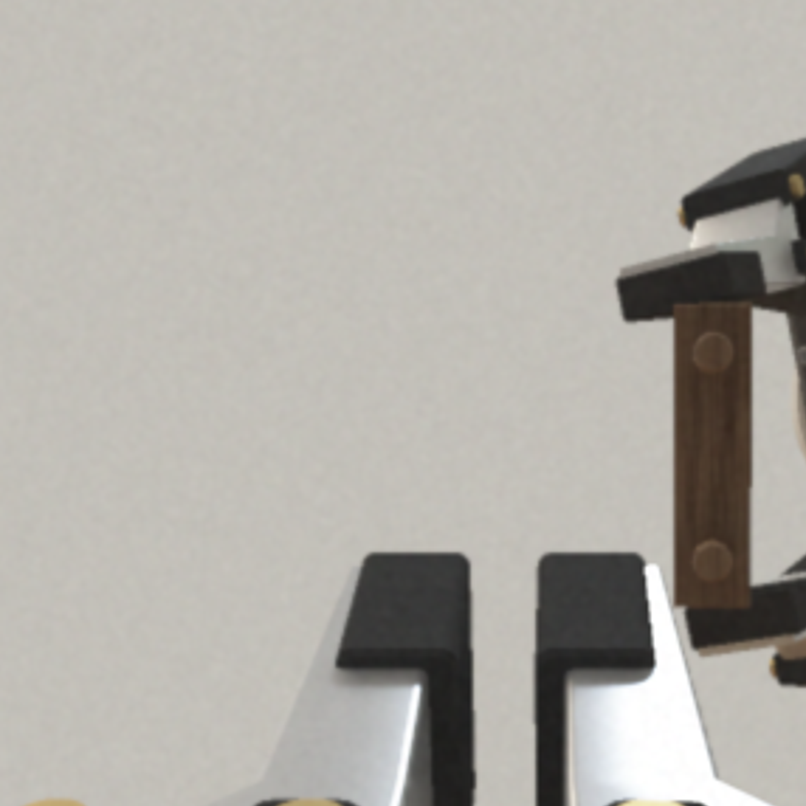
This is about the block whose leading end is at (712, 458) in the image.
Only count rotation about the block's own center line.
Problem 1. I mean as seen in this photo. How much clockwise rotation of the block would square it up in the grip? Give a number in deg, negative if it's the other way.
-12
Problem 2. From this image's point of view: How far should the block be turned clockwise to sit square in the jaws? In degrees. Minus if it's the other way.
-12
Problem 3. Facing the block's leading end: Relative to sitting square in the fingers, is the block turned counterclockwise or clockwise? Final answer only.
Clockwise
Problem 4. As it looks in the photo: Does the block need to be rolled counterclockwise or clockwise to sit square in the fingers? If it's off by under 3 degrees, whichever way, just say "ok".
Counterclockwise
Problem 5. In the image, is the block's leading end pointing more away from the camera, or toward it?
Toward
